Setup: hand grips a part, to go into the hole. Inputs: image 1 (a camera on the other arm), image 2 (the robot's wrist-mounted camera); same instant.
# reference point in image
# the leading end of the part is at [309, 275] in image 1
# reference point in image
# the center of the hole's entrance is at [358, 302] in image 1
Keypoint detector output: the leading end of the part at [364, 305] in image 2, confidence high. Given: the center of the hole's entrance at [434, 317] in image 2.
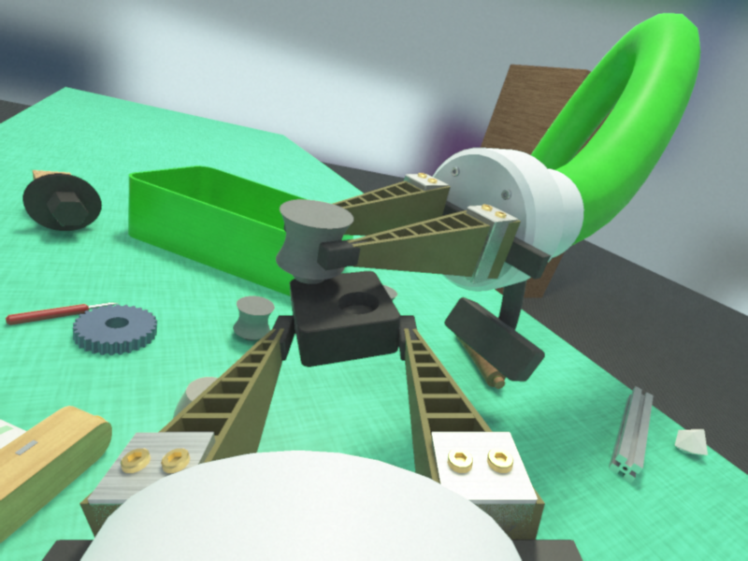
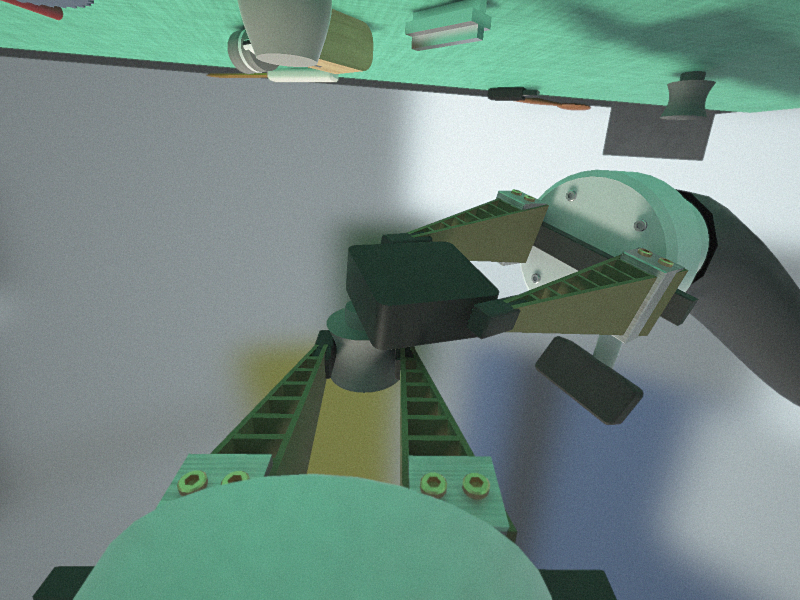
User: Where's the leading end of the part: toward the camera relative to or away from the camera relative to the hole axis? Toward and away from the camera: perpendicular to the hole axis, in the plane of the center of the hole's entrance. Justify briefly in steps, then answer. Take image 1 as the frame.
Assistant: Image 1: leading end at [309, 275], hole at [358, 302]
Image 2: leading end at [364, 305], hole at [434, 317]
Let g be the gap along the axis, d the offset away from image 1's camera, and s the offset to the right in image 1
s ≈ -19.4 mm
In image 1 it looks 11.2 mm out along the axis: 0.84 g + 0.53 d + 0.04 s = 11.2
In image 2 it looks -25.1 mm across the axis (right is positive): -0.76 d + 0.64 s = -25.1
Solving: g = 3.7 mm, d = 16.7 mm
=> away
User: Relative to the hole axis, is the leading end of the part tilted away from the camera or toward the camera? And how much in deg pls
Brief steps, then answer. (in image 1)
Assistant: If it were straight, the part would be seen about 62° from end-on
It's seen about 60° from end-on
Its tail end leans 62 - 60 = 2° toward the camera, so its leading end points away from the camera
=> away, 2°
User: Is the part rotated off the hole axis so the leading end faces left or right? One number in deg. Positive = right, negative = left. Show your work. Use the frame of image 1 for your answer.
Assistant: Leading end at [309, 275]
20 mm back along its center line: [314, 231]
If it were straight, that would be at [306, 230]
The difference has a component of 8.7 px right
At about 2.59 px/mm, that's 8.7 / 2.59 = 3.4 mm
Its tail end leans asin(3.4 / 20) = 10° that way, so its leading end points left
=> -10
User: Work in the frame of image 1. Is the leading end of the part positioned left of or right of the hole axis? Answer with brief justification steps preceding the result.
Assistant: Leading end at [309, 275], hole at [358, 302]
Gap along the axis ≈ 3.8 mm
Pushed straight in, it lands at [309, 283]
Its miss has a component of 48.3 px left
Scale that way ≈ 2.49 px/mm
Offset = 48.3 / 2.49 = 19.4 mm
=> left
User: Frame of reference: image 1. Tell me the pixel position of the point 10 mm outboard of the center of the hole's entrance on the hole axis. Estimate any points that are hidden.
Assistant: [358, 280]
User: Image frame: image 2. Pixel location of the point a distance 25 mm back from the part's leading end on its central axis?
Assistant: [366, 364]
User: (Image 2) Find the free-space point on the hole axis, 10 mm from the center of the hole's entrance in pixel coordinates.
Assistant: [430, 340]
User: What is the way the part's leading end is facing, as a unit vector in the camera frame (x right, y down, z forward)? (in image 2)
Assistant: [0.01, -0.91, -0.42]
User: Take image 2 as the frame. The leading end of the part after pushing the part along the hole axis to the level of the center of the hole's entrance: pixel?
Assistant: [365, 296]
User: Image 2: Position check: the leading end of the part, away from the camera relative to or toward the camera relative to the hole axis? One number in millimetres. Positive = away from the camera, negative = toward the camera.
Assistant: 6.8
